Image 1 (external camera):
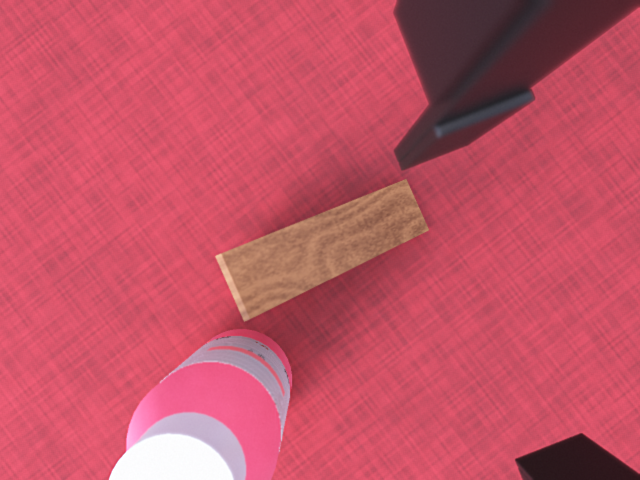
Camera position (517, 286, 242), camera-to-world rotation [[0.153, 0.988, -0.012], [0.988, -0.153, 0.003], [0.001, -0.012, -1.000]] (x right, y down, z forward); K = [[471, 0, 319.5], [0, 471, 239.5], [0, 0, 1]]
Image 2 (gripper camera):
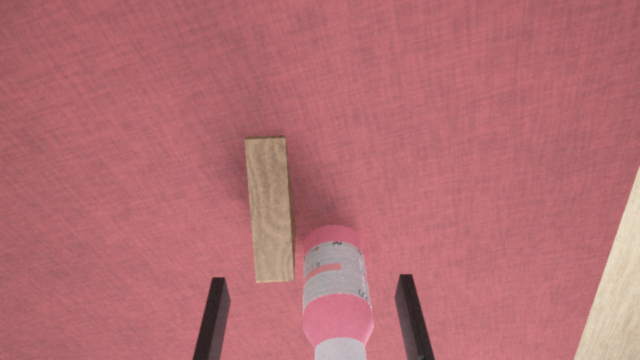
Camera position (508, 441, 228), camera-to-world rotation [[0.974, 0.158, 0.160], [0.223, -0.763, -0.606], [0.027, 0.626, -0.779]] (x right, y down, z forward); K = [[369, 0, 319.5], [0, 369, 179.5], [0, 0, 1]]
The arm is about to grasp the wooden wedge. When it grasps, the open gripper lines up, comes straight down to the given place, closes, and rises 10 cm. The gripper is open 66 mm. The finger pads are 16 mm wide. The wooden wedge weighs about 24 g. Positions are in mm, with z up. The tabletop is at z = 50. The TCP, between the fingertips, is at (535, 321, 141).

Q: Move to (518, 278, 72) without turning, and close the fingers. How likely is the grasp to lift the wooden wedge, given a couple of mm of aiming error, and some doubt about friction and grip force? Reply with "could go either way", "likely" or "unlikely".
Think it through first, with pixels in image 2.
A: Open fingertips: (214, 229) and (324, 227)
Their height above the table: 22 mm
Way in: clear.
The fingers overlap it by 14 mm from their tips.
Width at the pads: 22 mm
Once gripped, the pads press on it head-on.
Weight: about 24 g
Center of mass: (273, 216), 4 mm horizontally from the middle of where it's gripped
The pads can hold that.
Answer: likely

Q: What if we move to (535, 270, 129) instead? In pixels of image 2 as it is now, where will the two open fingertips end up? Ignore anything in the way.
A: (225, 327) and (356, 324)

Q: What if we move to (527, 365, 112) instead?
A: (228, 151) and (403, 150)
